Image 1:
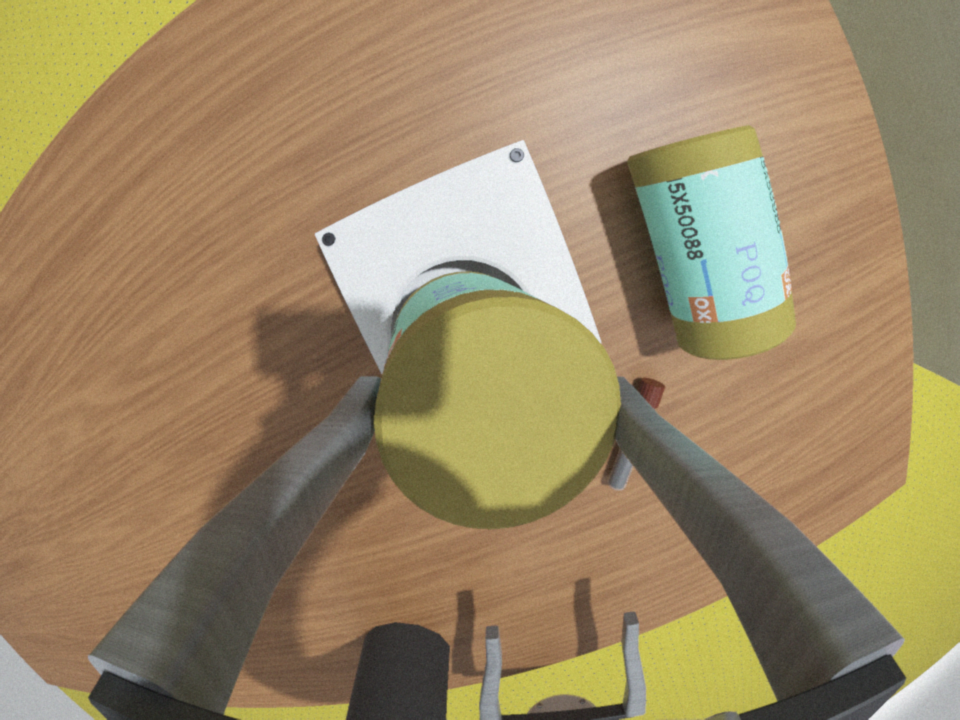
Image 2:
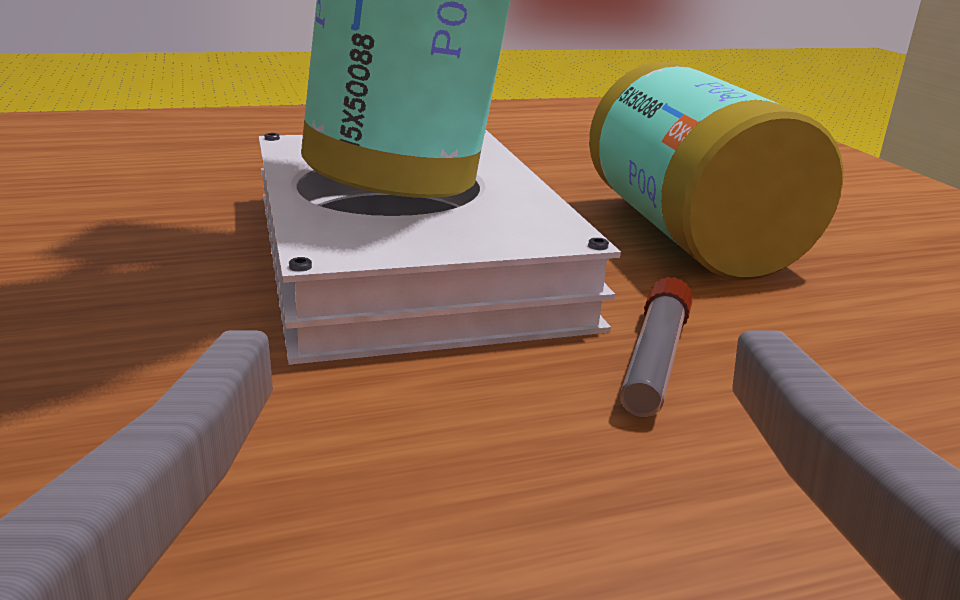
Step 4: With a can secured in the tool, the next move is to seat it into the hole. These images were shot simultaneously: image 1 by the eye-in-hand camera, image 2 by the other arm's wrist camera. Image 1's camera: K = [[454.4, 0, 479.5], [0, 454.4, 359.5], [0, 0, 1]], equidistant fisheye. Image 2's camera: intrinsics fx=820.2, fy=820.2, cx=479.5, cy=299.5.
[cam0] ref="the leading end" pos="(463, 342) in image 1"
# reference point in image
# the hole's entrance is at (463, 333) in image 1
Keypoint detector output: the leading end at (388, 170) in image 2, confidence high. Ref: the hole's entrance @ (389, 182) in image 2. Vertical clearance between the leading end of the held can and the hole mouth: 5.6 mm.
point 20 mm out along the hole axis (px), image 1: (461, 345)
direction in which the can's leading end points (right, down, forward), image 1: [-0.14, -0.25, 0.96]
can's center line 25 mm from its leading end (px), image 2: (398, 104)
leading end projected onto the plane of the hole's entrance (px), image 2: (388, 184)
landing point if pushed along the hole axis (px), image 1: (464, 338)

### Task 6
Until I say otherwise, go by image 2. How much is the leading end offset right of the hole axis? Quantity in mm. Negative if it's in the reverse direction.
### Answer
-0.2

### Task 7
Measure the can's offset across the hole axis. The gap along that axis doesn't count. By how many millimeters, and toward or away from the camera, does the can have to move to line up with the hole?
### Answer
2.6 mm away from the camera.

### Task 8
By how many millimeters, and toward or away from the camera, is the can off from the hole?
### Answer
2.6 mm toward the camera.

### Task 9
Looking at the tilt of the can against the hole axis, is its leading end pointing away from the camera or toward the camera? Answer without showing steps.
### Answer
toward

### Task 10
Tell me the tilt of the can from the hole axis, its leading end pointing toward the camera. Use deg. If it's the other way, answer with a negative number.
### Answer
2

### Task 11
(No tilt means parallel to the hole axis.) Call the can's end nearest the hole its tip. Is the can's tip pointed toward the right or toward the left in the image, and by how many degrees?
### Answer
Toward the left, 8°

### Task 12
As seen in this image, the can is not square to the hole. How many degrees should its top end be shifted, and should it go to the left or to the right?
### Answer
8 degrees, to the left
